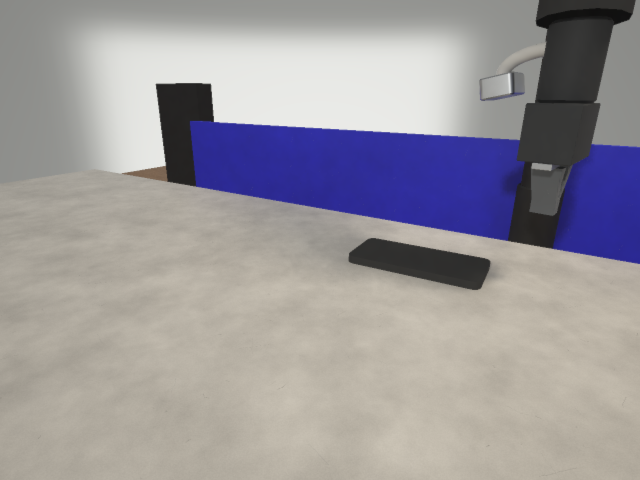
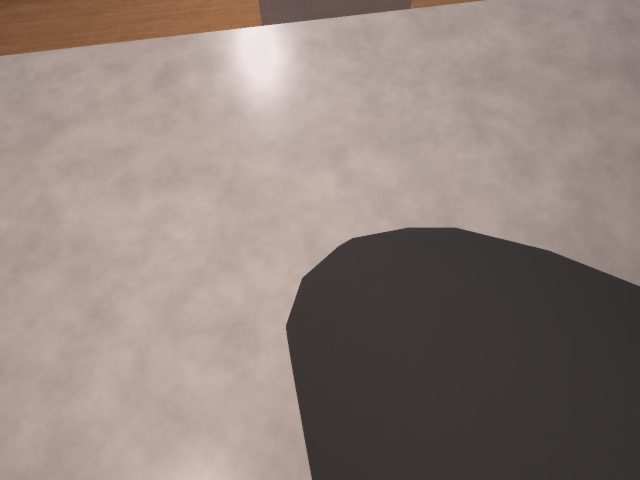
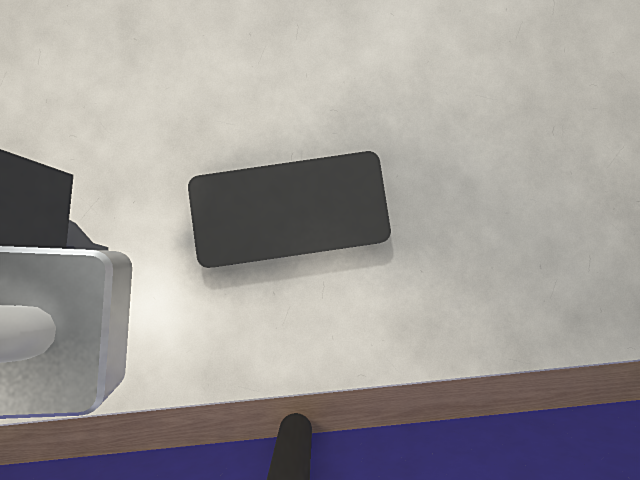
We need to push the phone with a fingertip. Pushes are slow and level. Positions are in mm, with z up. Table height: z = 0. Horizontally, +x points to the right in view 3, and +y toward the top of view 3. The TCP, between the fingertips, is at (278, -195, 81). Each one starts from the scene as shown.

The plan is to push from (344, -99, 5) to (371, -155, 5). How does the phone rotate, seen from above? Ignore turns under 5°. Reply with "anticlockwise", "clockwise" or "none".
anticlockwise

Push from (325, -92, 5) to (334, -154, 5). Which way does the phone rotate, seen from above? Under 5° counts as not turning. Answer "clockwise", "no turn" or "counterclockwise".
counterclockwise

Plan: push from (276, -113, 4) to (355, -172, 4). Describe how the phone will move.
It slides, and turns counterclockwise by about 15° (seen from above).

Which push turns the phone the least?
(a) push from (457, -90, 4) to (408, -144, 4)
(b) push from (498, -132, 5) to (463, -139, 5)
(b)

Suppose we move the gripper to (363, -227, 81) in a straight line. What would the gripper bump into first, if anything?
Nothing

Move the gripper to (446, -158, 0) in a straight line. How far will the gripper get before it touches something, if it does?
About 167 mm

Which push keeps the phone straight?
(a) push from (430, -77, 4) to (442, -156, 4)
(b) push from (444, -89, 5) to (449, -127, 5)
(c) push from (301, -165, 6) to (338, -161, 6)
(c)
